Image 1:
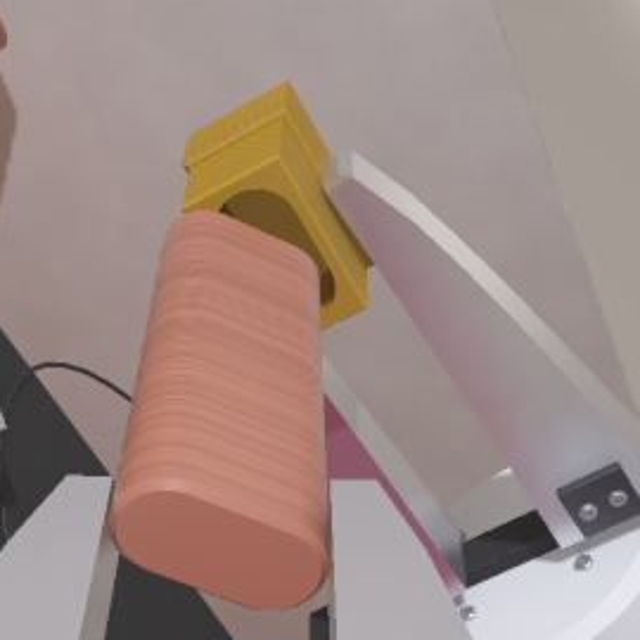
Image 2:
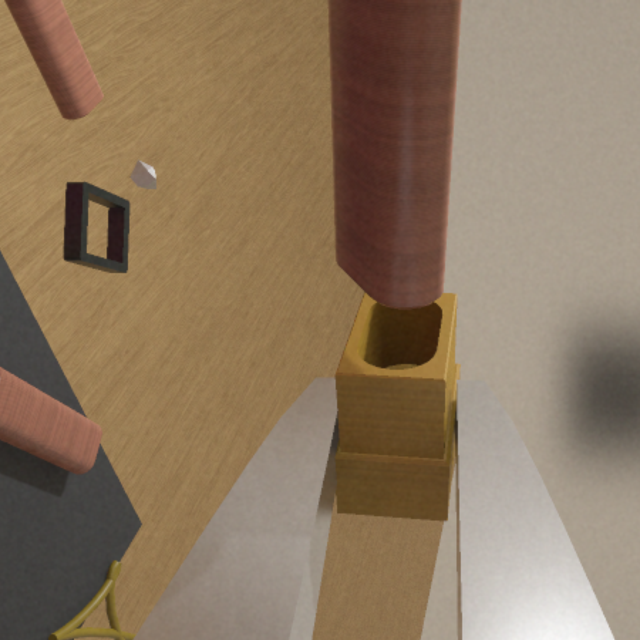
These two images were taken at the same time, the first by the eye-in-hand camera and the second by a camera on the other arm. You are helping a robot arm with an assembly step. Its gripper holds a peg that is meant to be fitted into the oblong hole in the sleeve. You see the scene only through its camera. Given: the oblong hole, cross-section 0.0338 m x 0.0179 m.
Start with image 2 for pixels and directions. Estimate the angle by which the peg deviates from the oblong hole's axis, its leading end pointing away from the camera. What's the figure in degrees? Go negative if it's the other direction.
0
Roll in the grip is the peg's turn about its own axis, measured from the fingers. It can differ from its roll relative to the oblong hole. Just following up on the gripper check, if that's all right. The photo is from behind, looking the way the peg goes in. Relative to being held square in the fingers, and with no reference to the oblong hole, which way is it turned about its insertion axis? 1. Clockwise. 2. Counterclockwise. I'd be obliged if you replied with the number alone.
1
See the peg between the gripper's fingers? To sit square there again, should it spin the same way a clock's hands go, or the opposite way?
It should spin the opposite way to a clock's hands, by 25°.
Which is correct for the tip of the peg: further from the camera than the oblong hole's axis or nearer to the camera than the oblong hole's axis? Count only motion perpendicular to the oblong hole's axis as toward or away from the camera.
Further
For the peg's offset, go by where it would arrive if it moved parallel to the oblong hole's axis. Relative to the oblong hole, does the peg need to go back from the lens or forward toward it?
Forward toward the lens, 7.1 mm.
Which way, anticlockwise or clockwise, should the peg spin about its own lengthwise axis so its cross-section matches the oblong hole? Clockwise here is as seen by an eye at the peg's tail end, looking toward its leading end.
Clockwise
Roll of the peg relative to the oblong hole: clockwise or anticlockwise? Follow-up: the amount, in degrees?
Anticlockwise, 35 degrees
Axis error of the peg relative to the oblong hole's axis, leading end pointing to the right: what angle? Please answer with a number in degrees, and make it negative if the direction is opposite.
-2
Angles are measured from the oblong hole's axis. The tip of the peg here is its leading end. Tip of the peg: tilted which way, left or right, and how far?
2° to the left
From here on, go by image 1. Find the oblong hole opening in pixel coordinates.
[276, 259]
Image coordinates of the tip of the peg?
[241, 264]
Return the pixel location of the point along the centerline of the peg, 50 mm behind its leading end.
[231, 391]
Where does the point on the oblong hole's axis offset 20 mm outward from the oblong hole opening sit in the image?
[272, 305]
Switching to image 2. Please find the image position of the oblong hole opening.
[401, 329]
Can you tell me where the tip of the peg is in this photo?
[387, 277]
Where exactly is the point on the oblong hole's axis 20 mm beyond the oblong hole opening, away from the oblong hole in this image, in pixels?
[400, 250]
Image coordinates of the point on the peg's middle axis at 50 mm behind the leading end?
[391, 45]
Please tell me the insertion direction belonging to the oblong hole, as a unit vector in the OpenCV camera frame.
[-0.01, 0.82, 0.57]
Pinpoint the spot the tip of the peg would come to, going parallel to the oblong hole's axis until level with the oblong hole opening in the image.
[388, 314]
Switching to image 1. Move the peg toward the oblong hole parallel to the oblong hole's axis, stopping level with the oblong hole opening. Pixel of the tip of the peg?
[244, 243]
